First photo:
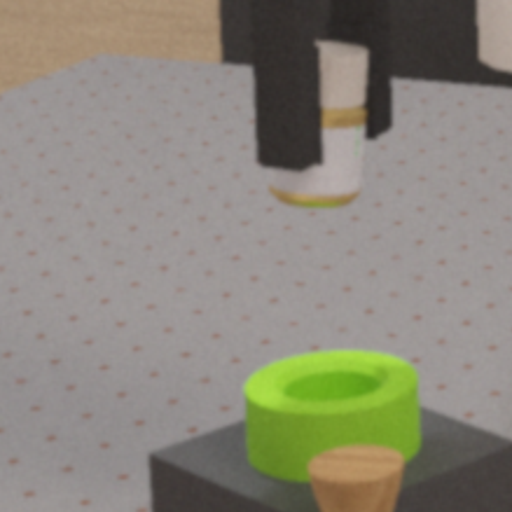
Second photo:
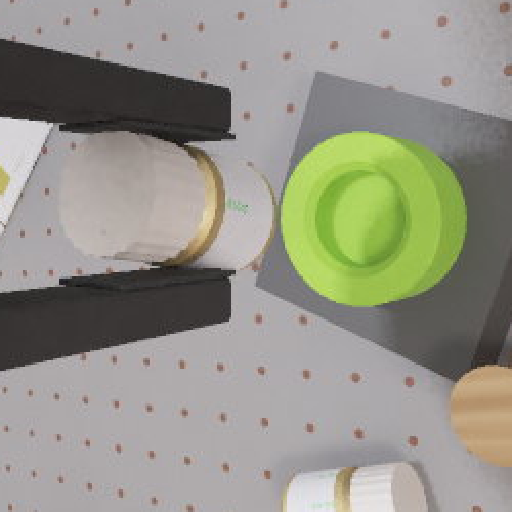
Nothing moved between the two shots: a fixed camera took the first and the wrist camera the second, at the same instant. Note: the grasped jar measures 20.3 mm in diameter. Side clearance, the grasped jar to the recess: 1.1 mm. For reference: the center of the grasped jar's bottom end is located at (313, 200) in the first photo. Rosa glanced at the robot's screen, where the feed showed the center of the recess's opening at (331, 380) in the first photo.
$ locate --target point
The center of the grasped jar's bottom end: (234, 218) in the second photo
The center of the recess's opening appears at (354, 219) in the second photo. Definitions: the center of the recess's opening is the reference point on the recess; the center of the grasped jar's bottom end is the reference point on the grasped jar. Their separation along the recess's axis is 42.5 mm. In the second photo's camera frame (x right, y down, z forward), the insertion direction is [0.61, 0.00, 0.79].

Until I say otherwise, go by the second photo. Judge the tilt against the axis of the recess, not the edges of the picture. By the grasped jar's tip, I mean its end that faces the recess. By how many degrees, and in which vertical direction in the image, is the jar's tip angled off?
7.0° down

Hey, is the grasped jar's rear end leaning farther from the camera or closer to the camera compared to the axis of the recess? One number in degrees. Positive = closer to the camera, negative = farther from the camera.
3.0

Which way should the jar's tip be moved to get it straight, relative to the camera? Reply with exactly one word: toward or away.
toward

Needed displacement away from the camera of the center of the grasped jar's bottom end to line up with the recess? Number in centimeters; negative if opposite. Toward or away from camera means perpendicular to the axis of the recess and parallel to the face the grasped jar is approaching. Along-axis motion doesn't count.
-0.34

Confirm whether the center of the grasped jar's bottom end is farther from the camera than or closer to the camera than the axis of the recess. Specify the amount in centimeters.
0.34 cm farther

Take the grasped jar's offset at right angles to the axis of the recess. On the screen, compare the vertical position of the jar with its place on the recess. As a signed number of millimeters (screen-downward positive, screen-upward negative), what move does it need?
+0.9 mm

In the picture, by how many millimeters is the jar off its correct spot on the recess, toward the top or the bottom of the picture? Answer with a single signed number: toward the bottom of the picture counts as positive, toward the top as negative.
-0.9 mm
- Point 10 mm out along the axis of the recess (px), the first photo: (330, 339)
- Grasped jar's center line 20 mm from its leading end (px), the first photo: (320, 114)
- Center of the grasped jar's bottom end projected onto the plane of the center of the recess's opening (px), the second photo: (340, 215)
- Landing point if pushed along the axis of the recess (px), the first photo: (320, 377)

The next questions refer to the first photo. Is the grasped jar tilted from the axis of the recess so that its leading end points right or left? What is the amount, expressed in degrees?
6.3° left

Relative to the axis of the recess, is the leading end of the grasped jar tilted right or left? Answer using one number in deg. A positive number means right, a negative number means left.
-6.3
